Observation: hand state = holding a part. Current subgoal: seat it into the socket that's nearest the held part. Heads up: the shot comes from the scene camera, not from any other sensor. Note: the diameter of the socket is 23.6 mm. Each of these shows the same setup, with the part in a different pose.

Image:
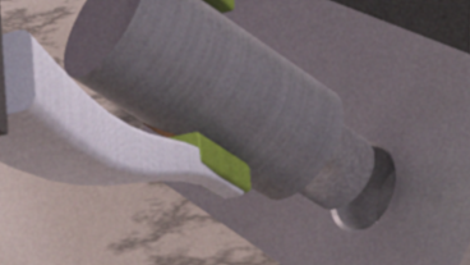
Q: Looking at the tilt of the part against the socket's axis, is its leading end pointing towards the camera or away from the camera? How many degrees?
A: Towards, 6.7 degrees

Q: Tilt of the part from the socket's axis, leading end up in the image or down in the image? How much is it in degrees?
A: Down, 12.2 degrees

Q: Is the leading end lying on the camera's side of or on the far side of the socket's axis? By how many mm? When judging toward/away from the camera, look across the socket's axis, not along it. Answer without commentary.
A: Camera's side, 2.4 mm

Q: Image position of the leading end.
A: (346, 175)

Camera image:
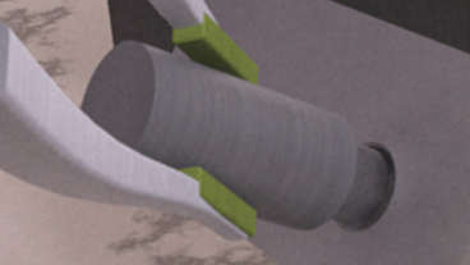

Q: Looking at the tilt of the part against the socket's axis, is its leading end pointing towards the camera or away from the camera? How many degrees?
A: 0.0 degrees

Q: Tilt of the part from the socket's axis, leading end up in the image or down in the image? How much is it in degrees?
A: 0.0 degrees

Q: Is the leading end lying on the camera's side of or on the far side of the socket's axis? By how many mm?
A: 0.0 mm

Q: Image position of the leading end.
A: (361, 187)

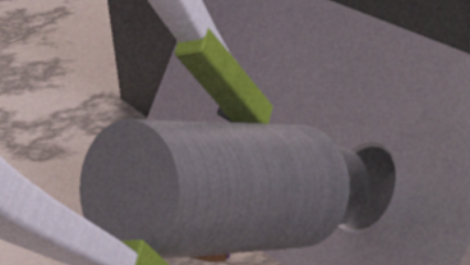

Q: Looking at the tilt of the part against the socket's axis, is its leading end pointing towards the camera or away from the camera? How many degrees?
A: Away, 15.1 degrees

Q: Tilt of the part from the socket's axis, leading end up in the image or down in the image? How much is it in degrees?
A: Up, 10.9 degrees

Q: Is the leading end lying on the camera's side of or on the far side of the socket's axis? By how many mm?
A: Far side, 3.5 mm

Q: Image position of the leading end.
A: (338, 185)

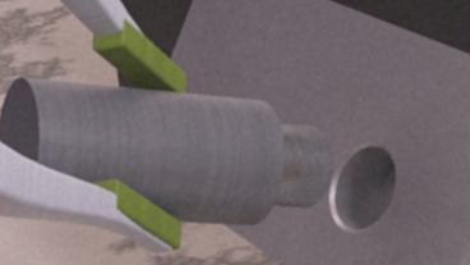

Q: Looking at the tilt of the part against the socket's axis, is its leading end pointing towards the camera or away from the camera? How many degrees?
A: Towards, 7.7 degrees

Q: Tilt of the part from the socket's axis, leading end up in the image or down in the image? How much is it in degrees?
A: Up, 11.8 degrees

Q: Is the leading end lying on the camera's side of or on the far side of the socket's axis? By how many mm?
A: 0.0 mm

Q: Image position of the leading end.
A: (311, 167)

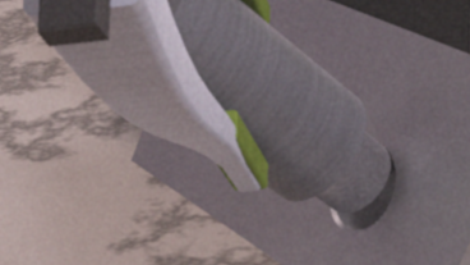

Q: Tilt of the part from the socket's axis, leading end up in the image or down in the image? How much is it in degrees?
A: Down, 15.1 degrees

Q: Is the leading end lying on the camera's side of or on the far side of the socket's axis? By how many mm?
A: Camera's side, 3.6 mm

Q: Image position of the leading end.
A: (360, 179)

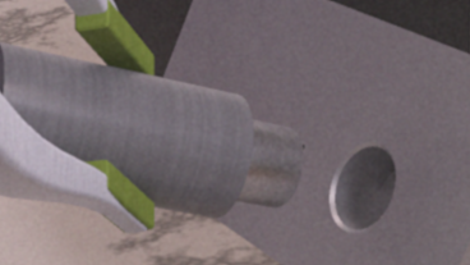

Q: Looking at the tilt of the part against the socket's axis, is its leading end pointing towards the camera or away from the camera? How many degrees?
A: Towards, 11.1 degrees

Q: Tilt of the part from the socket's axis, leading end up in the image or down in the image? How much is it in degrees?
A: Up, 5.8 degrees

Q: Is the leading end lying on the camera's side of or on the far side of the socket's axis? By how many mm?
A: Far side, 2.4 mm

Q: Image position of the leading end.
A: (284, 168)
